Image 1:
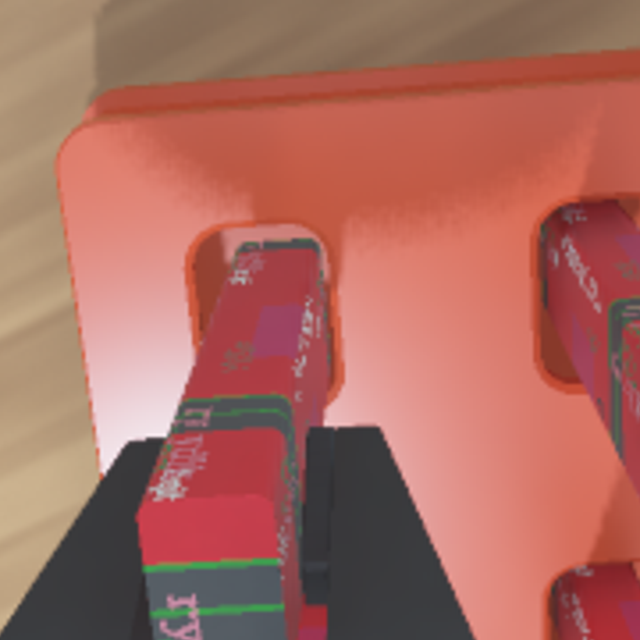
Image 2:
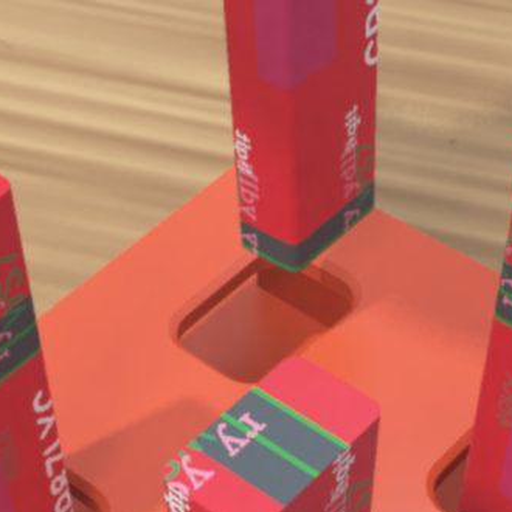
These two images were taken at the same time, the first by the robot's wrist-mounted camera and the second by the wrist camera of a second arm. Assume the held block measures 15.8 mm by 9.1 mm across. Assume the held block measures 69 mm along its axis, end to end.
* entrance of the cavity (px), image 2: (266, 309)
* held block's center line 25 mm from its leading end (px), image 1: (265, 388)
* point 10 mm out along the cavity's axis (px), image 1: (263, 348)
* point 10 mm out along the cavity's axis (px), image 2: (265, 250)

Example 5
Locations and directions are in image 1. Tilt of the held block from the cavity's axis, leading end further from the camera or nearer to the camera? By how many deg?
0°
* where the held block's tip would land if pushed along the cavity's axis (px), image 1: (285, 280)
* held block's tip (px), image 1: (283, 311)
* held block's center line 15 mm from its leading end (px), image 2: (305, 117)
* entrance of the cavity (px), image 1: (265, 322)
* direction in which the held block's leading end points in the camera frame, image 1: [0.00, -0.38, 0.93]

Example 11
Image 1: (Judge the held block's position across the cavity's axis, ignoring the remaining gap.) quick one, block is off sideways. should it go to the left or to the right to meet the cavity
to the left
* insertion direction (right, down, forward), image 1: [-0.05, -0.37, 0.93]
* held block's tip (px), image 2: (308, 224)
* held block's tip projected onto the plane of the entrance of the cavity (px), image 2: (306, 298)

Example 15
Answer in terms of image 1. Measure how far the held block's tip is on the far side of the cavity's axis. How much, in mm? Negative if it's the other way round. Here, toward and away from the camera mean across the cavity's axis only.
-5.1

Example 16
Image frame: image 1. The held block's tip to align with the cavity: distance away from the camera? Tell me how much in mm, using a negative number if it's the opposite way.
+5.1

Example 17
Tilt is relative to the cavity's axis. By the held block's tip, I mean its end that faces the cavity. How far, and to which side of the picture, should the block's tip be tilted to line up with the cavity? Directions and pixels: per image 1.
3° to the left

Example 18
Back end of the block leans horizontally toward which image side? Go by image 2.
Left

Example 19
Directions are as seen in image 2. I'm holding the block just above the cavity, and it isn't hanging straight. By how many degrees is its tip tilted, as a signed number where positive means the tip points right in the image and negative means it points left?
2°

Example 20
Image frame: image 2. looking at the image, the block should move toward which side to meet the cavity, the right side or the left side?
the left side

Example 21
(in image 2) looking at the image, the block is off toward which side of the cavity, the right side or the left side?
the right side

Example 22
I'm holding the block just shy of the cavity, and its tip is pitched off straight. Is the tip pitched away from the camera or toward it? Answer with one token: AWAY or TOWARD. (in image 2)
TOWARD

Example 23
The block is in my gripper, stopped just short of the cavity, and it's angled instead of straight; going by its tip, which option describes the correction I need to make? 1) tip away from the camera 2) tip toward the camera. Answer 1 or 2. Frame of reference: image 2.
1
